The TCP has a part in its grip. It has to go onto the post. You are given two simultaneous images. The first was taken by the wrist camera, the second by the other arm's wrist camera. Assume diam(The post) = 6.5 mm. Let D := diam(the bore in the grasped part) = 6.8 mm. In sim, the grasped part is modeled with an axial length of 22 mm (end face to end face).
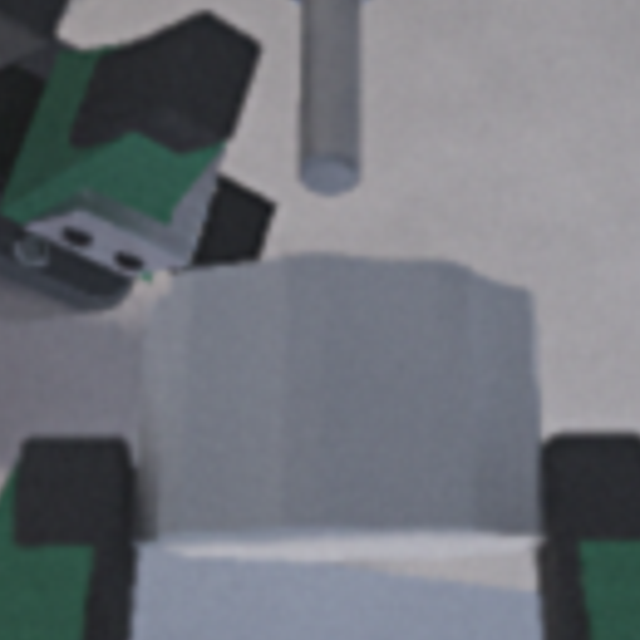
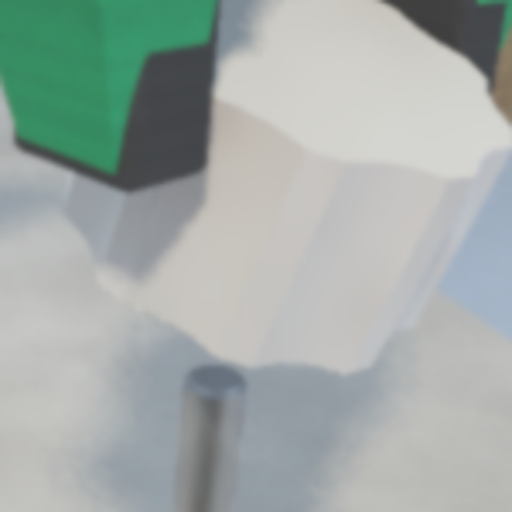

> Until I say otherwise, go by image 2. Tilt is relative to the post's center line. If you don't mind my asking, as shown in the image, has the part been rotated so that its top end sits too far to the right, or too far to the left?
Its top end sits 14.4° too far to the right.
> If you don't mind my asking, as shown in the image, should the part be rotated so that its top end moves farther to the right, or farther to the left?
Its top end should move 14.4° farther to the left.
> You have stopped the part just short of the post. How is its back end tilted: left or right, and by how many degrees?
Right, 14.4°
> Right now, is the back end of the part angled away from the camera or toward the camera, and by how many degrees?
Toward the camera, 12.4 degrees
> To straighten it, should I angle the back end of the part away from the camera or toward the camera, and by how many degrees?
Away from the camera, 12.4 degrees
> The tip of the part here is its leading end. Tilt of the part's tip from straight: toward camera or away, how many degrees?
Away, 12.4°
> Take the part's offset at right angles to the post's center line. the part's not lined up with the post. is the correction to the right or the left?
to the left
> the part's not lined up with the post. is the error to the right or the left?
to the right
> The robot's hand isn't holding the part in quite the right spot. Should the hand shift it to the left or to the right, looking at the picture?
It should shift it to the left.
